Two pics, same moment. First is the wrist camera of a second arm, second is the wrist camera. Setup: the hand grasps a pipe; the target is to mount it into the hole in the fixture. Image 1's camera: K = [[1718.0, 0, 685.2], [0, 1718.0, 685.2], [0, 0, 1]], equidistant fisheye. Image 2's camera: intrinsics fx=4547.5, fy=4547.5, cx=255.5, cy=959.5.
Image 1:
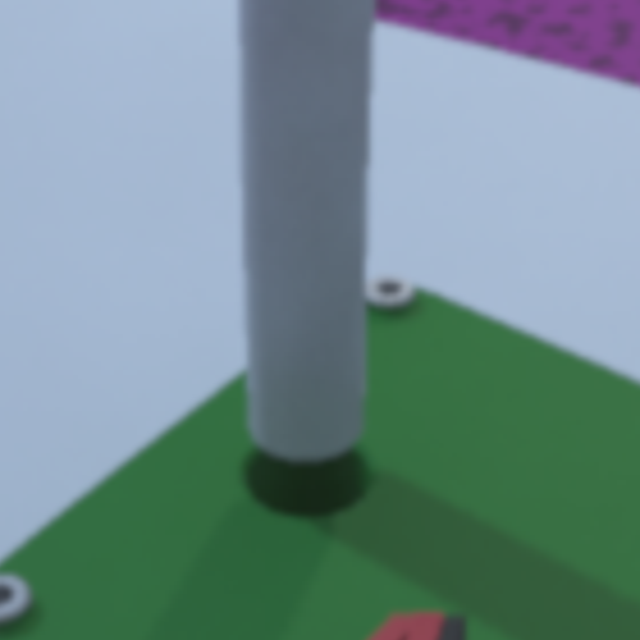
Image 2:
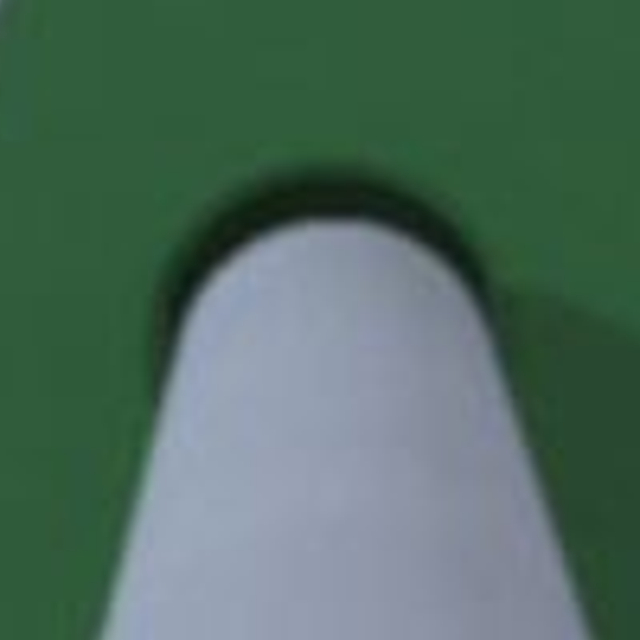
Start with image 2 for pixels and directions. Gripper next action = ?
It's lined up and straight, so push it straight in.
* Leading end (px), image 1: [306, 423]
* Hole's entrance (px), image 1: [308, 471]
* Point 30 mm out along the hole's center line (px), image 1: [309, 255]
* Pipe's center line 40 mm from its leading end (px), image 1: [305, 109]
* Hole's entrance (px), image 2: [332, 350]
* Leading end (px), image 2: [334, 382]
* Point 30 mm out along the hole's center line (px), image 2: [345, 442]
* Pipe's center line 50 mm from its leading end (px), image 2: [340, 576]
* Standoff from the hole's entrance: 7.6 mm
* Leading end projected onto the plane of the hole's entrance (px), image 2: [331, 361]
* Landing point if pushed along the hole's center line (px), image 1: [307, 474]
